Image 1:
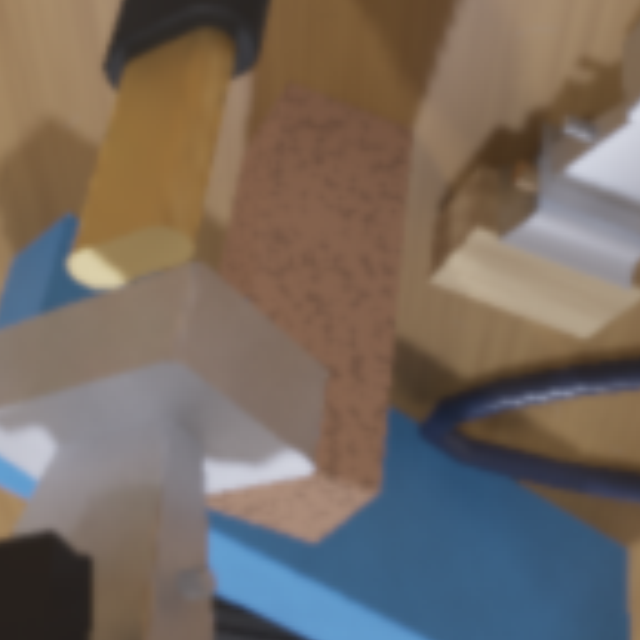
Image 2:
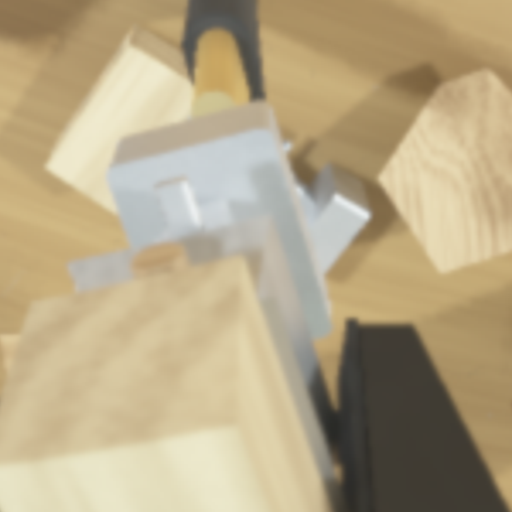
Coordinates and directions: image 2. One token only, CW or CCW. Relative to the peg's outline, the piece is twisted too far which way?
CCW
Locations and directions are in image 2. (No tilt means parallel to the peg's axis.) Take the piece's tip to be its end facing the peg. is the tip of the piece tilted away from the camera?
yes
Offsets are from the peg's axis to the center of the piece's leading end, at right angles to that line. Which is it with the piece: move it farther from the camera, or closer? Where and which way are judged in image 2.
Move it closer to the camera, 4.5 mm.
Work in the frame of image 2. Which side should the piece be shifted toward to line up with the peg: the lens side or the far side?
the lens side
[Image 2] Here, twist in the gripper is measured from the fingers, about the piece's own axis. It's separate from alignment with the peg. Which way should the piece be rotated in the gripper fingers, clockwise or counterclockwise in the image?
Clockwise
